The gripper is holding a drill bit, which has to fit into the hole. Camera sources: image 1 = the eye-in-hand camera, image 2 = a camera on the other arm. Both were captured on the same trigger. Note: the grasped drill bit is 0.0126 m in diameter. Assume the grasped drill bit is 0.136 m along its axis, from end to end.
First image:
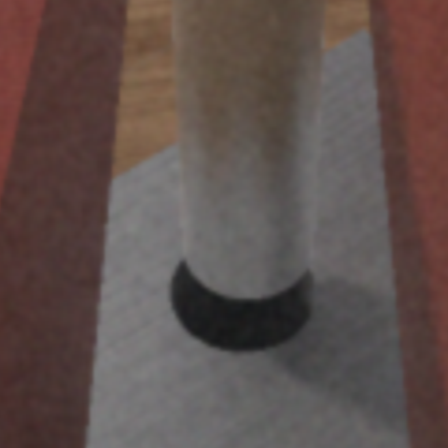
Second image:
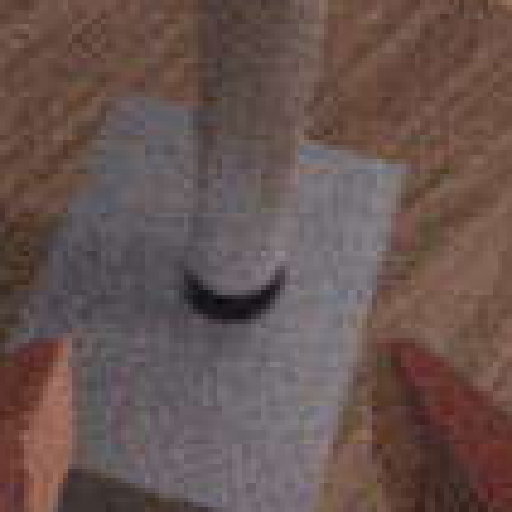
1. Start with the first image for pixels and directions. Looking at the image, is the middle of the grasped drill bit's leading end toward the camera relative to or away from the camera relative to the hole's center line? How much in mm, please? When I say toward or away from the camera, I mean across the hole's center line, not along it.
Away, 0.7 mm

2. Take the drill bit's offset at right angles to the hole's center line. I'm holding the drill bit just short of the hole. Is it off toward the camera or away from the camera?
It's off away from the camera.
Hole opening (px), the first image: (242, 292)
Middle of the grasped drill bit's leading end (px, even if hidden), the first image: (248, 251)
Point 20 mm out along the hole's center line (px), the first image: (243, 188)
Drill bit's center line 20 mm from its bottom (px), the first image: (248, 140)
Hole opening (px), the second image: (230, 275)
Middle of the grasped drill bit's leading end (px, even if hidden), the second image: (233, 256)
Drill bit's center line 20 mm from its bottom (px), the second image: (242, 173)
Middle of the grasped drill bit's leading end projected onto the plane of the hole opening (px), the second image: (230, 281)
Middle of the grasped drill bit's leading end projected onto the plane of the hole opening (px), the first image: (247, 286)
